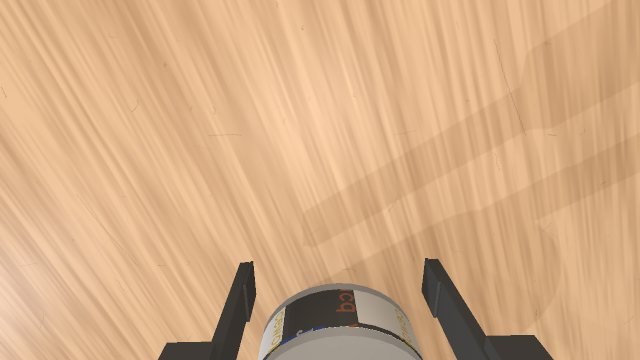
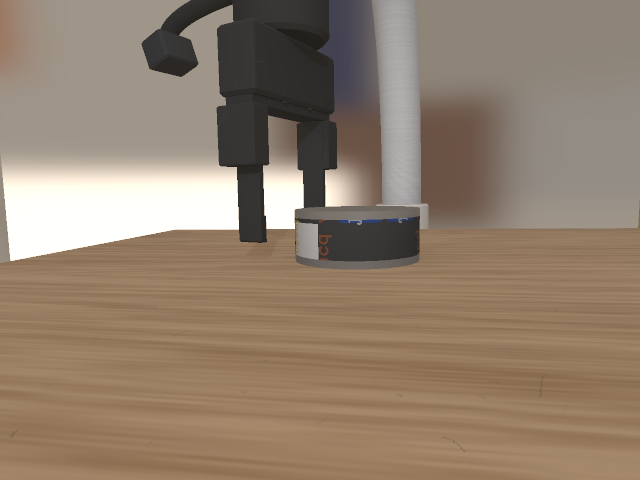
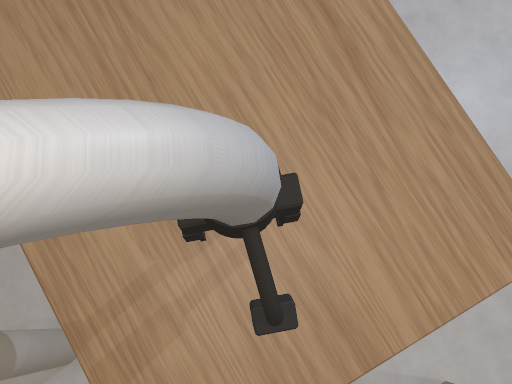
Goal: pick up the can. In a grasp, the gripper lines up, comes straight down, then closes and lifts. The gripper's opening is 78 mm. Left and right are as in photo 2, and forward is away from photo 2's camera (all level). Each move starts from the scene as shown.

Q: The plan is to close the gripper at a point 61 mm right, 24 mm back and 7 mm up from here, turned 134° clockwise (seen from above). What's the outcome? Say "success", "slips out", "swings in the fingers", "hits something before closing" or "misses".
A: hits something before closing

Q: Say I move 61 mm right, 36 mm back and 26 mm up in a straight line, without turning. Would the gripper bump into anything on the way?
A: Yes.

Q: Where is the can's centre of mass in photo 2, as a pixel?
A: (356, 233)

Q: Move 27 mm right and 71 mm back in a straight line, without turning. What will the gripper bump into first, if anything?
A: The can

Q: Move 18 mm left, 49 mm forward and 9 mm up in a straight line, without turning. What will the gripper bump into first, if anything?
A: Nothing

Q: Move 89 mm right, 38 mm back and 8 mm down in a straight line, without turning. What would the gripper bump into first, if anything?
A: The can
